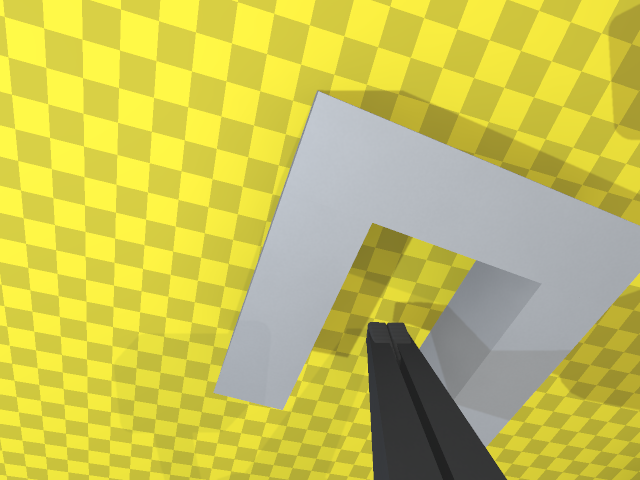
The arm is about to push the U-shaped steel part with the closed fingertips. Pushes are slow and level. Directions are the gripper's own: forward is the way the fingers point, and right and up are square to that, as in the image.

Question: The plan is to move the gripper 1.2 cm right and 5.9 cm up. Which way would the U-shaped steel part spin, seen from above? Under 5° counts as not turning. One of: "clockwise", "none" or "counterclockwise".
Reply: none

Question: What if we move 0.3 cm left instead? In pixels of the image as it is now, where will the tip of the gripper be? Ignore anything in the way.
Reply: (376, 332)

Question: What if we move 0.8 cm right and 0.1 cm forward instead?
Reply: (405, 331)

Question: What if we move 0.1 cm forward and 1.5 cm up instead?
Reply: (388, 297)

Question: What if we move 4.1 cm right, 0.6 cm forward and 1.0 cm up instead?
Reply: (491, 301)

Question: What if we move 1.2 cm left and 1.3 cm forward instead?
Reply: (347, 309)
